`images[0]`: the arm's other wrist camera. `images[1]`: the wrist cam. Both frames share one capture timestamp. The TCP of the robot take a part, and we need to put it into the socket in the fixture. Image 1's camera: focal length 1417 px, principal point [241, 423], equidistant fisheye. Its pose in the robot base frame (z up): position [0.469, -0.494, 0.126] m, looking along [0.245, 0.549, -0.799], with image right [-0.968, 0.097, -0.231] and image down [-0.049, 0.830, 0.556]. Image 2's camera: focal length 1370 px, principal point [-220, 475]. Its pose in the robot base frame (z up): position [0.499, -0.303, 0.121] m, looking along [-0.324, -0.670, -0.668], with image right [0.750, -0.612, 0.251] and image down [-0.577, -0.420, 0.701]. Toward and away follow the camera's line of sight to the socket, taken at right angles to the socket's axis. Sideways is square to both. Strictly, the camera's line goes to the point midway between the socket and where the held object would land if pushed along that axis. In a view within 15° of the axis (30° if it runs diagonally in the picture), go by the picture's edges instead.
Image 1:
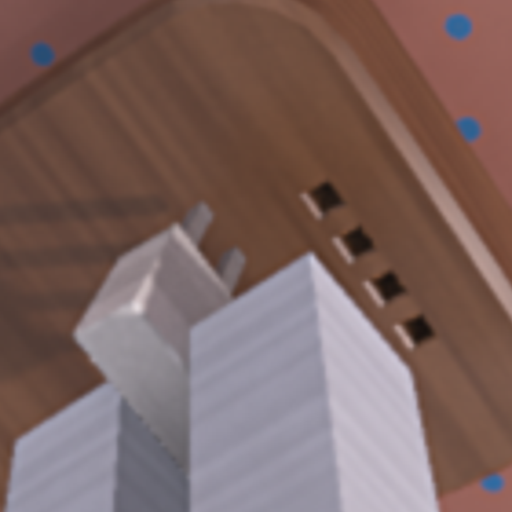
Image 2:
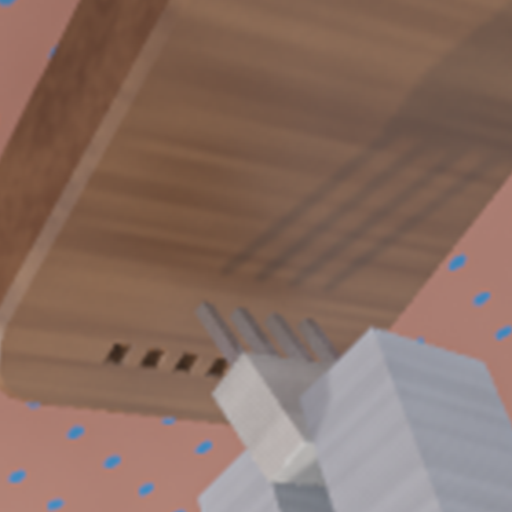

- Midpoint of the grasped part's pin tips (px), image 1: [250, 278]
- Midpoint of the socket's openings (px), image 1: [371, 266]
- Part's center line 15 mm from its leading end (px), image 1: [214, 362]
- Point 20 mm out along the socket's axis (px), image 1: [331, 385]
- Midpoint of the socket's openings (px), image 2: [170, 361]
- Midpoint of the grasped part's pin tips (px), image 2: [255, 315]
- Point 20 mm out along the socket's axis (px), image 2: [251, 479]
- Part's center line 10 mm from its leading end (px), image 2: [297, 374]
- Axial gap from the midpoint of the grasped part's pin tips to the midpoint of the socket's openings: 2.1 mm
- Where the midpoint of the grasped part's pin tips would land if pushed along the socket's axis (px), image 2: [246, 304]
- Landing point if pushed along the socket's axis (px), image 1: [256, 267]
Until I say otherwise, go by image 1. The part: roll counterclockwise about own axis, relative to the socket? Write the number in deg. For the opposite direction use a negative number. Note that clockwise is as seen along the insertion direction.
0
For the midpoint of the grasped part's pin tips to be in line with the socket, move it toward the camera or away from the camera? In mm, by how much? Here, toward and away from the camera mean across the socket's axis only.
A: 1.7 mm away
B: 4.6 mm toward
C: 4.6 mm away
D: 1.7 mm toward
B
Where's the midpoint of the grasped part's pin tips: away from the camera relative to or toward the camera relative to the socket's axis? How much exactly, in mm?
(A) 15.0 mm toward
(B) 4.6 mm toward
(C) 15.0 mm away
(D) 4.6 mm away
D
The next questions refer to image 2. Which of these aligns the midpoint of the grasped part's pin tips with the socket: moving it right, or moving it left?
Left
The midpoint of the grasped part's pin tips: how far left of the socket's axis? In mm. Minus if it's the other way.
-10.6
